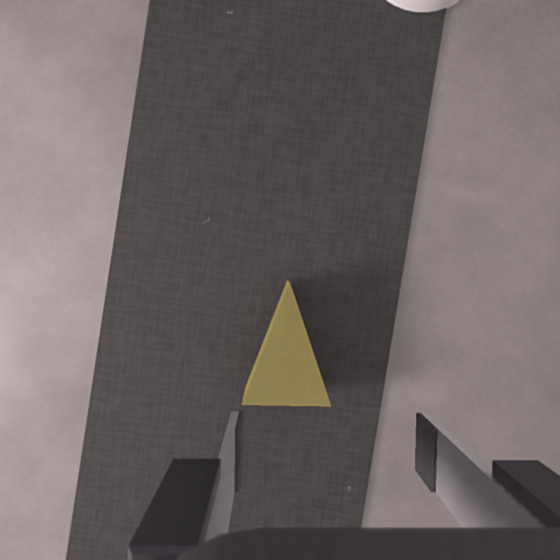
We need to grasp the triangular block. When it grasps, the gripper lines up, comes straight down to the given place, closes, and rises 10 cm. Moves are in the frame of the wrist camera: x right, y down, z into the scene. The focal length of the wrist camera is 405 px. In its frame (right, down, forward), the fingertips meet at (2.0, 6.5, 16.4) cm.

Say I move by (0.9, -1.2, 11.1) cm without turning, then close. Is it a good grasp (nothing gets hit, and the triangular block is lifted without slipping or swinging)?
No

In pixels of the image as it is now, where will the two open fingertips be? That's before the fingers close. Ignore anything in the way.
(270, 357) and (373, 358)
